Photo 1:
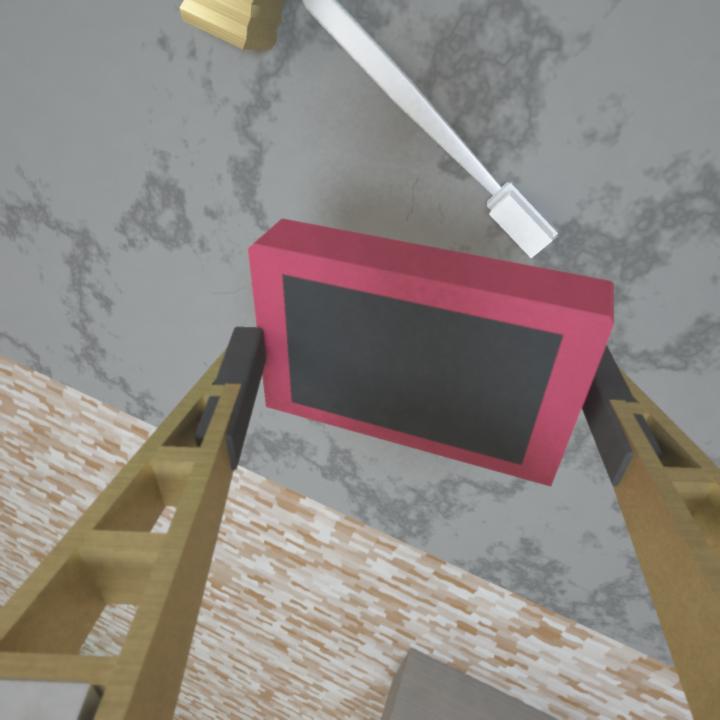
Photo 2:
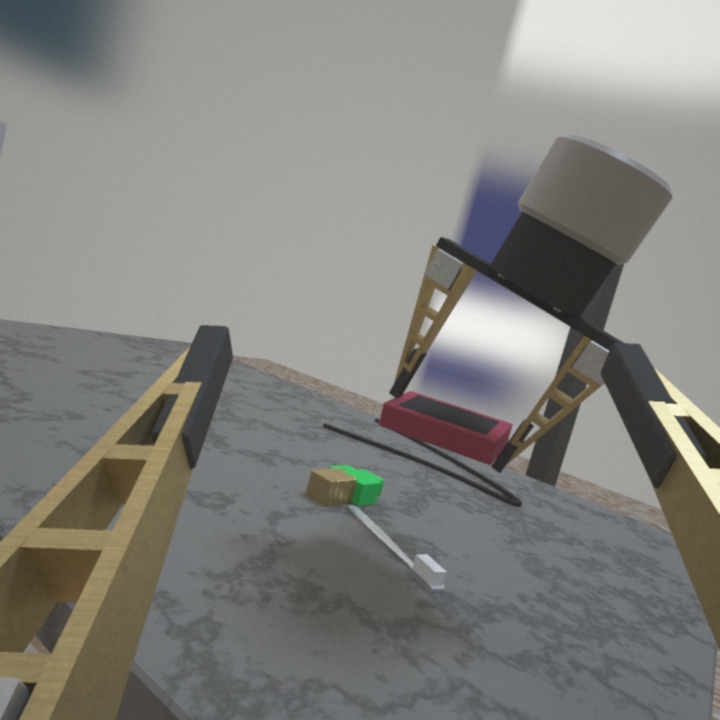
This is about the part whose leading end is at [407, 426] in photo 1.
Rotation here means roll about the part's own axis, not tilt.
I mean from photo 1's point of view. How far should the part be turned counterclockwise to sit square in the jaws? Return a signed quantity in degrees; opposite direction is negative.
18
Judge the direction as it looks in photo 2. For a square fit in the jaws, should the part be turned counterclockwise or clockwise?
clockwise
